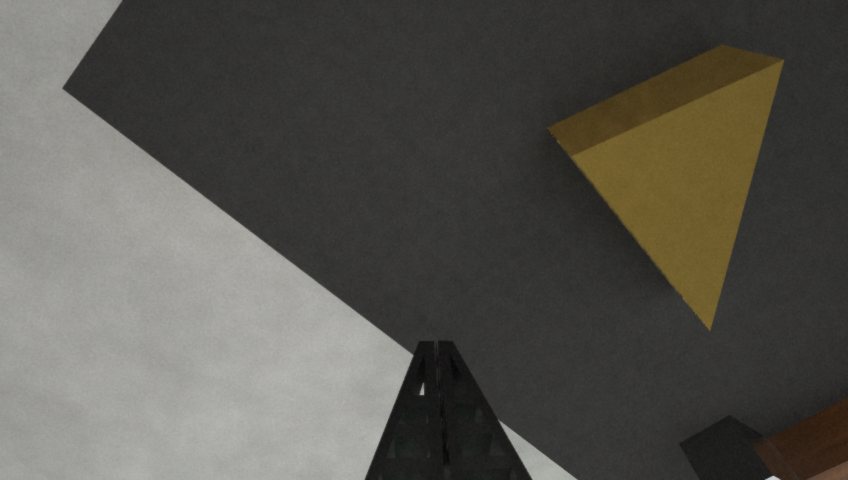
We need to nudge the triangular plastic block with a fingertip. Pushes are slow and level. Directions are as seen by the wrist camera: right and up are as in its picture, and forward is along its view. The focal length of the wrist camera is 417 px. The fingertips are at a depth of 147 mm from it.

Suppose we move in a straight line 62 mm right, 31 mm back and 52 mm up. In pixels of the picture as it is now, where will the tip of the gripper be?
(661, 199)

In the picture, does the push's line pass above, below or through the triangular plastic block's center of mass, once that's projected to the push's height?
Through it

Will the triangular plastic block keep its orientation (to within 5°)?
Yes

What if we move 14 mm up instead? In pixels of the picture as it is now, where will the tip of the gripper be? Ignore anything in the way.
(435, 314)

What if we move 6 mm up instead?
(435, 338)
